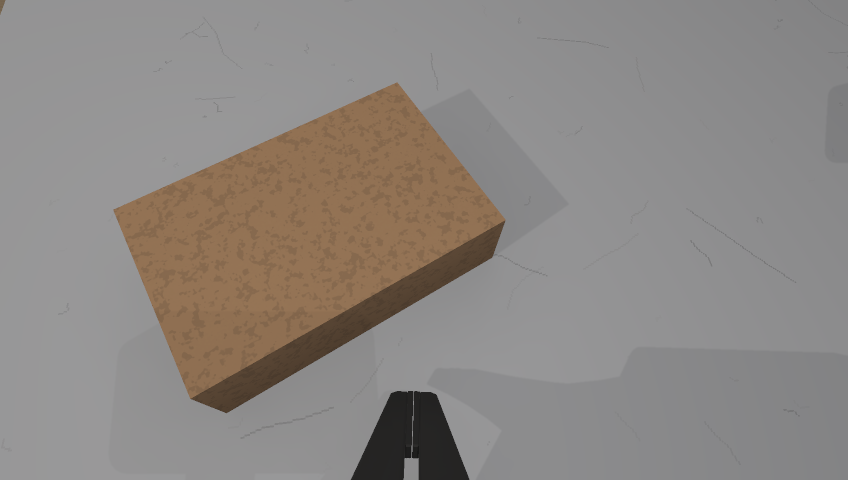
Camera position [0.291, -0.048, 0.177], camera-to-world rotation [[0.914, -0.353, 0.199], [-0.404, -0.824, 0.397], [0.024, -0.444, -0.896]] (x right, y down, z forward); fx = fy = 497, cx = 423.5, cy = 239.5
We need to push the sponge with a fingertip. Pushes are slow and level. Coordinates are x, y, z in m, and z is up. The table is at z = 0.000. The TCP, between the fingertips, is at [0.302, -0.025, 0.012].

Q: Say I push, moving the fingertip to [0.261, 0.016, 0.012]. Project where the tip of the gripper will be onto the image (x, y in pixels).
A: [254, 333]

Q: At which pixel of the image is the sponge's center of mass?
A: [318, 235]

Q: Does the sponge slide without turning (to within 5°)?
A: No
